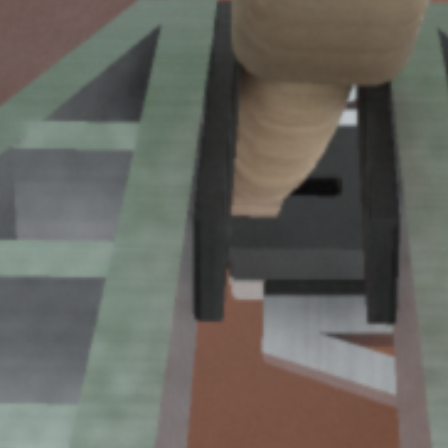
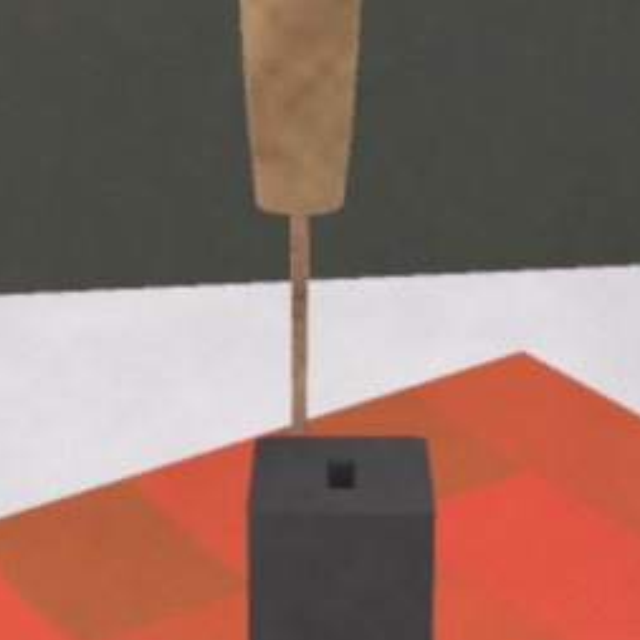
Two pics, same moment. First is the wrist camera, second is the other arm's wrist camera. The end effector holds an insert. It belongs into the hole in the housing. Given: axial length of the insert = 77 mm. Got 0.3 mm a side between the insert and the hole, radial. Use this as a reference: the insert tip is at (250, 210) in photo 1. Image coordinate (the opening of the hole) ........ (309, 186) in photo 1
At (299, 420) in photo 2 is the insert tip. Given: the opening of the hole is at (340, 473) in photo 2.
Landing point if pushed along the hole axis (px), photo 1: (250, 215)

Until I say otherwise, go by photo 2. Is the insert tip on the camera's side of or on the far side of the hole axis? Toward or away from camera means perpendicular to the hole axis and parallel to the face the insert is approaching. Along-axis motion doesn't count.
Far side

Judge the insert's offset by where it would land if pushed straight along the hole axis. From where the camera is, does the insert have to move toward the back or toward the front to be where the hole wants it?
front
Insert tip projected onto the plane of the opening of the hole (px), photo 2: (299, 447)
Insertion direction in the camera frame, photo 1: [0.02, 0.32, 0.95]
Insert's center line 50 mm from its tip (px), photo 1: (318, 10)
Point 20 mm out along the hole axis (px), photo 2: (340, 118)
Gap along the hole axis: 1.7 mm
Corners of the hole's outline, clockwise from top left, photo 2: (327, 459), (354, 459), (354, 487), (327, 487)
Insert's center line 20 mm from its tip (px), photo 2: (300, 80)

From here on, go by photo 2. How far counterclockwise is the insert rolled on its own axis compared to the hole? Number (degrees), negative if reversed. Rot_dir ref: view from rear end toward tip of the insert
0

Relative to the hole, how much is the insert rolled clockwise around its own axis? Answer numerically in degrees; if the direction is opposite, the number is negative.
0
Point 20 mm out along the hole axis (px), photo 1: (311, 122)

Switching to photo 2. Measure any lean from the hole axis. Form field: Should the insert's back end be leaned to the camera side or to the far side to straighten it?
The back end should be leaned 6° to the far side.

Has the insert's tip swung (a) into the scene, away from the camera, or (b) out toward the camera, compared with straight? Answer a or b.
a

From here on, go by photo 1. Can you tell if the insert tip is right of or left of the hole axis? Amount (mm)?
Left, 4.8 mm
